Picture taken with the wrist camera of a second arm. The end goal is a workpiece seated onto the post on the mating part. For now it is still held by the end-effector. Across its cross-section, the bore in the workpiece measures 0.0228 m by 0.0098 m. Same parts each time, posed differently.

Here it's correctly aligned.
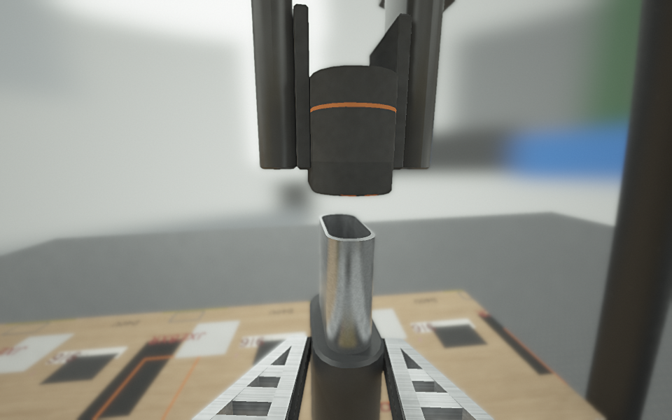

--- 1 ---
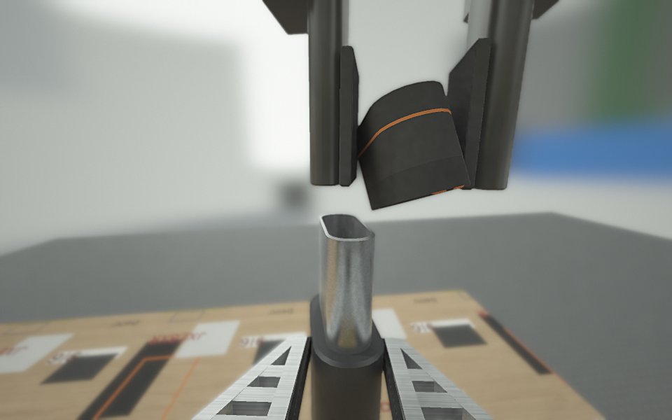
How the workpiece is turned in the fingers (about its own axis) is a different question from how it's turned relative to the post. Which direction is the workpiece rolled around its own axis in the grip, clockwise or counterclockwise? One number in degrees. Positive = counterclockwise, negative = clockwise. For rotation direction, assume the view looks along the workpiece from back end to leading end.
+17
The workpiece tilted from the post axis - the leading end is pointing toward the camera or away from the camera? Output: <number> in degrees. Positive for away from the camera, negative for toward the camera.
-12
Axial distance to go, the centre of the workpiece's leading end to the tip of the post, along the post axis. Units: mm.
4.8 mm

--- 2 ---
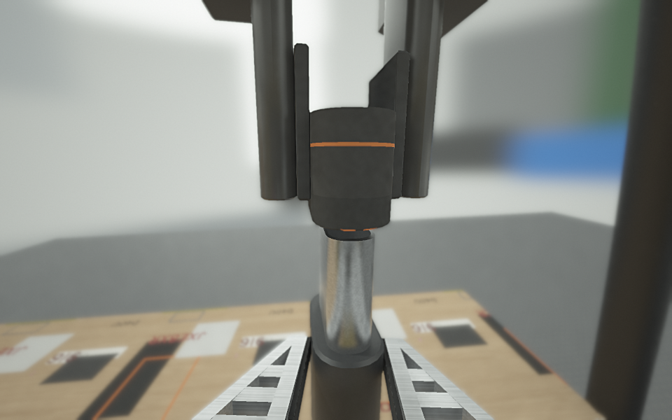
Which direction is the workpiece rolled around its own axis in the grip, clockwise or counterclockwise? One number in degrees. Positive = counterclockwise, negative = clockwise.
0
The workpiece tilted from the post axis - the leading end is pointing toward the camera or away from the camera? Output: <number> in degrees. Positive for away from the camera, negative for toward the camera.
0
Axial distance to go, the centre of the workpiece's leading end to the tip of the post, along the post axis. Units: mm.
2.5 mm

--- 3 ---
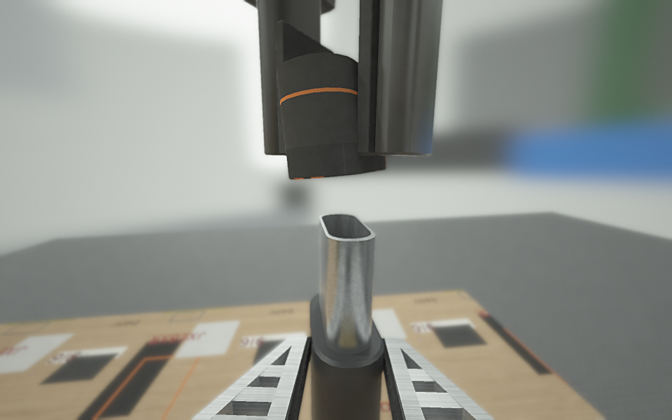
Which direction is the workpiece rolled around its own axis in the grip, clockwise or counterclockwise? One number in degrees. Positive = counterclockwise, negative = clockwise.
+7
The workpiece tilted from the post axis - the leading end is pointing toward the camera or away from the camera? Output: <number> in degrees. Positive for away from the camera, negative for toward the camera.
-2
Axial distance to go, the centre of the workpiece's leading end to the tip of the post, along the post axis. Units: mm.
10.2 mm

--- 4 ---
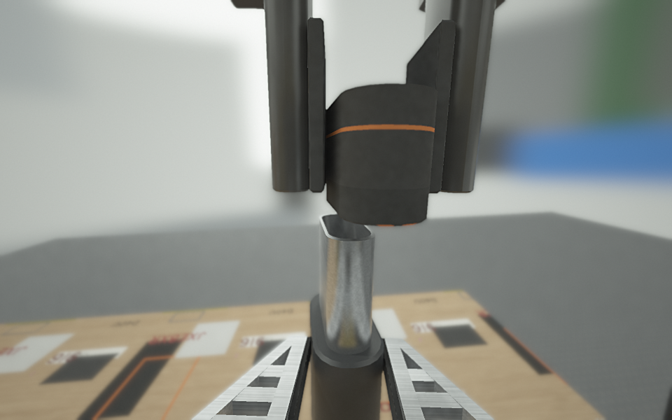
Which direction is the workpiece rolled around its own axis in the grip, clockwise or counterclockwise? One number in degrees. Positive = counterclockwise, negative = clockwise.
+10
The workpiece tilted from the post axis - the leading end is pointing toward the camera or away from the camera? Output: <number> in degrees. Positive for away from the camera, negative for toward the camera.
0
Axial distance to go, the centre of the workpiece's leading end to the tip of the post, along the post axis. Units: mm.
4.4 mm

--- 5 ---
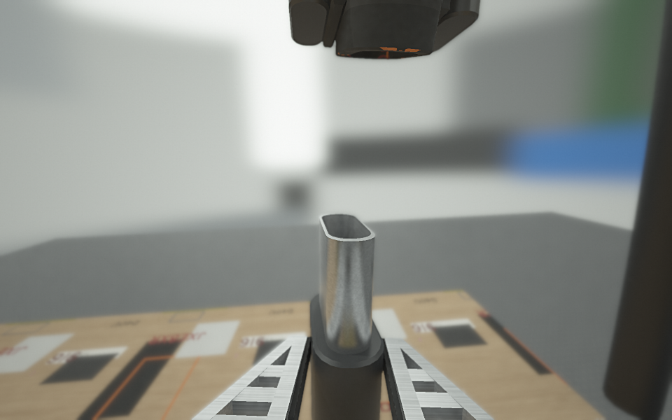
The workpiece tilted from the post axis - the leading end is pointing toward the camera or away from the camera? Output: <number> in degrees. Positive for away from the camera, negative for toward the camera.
+16
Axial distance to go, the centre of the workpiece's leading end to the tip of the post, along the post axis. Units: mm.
32.3 mm

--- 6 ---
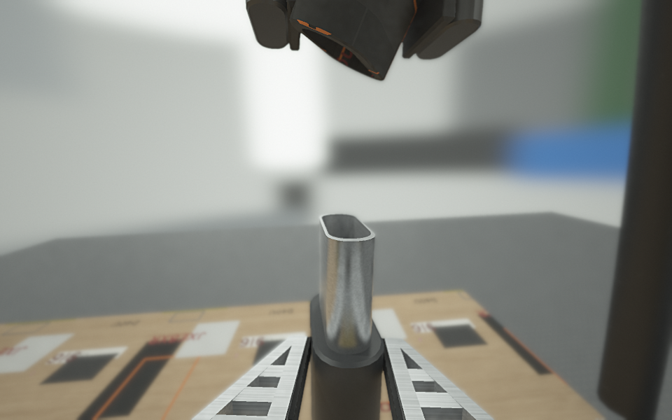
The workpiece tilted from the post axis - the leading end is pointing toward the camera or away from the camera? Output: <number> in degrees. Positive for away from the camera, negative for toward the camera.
+11
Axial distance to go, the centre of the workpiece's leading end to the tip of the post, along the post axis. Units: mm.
32.3 mm

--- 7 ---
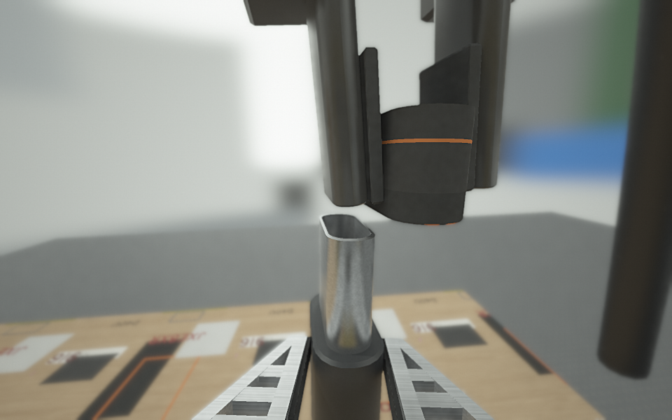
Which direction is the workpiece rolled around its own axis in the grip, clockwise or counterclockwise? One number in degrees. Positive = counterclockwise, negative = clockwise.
+2
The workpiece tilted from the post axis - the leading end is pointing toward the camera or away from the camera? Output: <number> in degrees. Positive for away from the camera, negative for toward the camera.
0
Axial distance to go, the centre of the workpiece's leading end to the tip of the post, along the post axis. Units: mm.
3.1 mm
